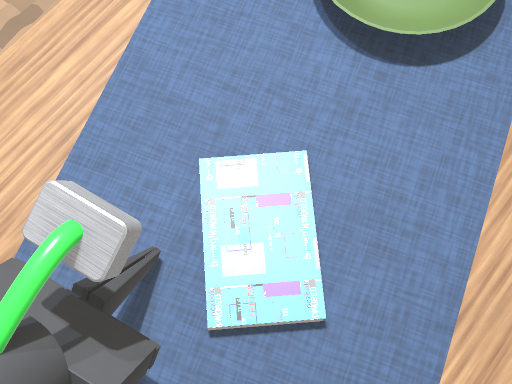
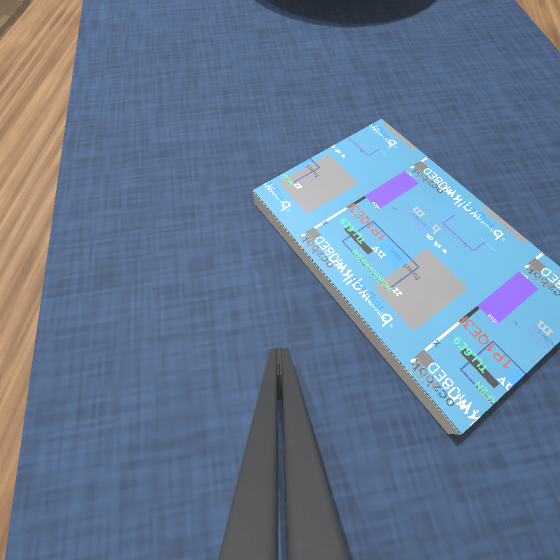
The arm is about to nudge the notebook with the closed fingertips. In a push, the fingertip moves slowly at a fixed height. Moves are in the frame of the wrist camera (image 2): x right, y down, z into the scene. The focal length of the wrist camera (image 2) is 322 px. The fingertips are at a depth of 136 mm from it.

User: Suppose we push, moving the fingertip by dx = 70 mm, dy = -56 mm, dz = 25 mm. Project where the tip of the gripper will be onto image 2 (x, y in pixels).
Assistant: (418, 234)

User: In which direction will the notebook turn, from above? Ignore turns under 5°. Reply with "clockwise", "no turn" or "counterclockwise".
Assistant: no turn

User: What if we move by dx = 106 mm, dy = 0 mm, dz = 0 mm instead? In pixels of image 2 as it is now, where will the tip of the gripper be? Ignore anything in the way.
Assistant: (529, 358)

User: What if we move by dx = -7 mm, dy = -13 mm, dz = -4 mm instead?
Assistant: (263, 328)

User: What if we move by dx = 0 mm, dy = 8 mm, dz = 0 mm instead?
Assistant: (279, 376)
